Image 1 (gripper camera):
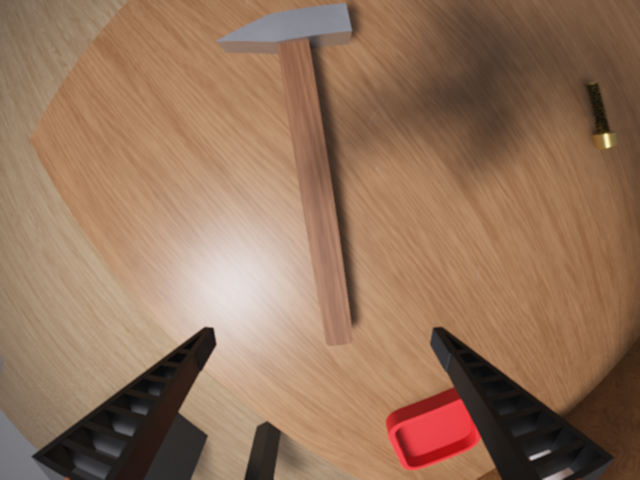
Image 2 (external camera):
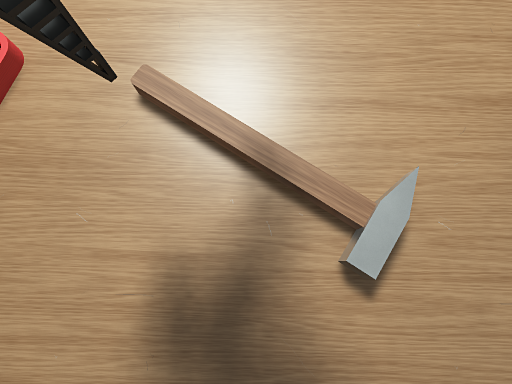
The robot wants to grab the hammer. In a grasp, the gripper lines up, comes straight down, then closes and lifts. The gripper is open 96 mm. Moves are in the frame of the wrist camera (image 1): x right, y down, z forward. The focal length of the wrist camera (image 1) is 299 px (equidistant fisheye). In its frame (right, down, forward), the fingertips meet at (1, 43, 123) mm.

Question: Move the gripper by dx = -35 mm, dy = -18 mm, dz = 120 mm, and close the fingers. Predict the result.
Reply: A finger hits the hammer on the way in.

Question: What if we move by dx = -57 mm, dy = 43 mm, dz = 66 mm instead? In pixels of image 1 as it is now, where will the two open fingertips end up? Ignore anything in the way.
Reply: (177, 357) and (308, 367)

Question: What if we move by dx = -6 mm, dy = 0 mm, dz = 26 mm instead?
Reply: (221, 320) and (403, 321)

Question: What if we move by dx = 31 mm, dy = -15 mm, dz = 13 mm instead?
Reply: (287, 300) and (479, 295)
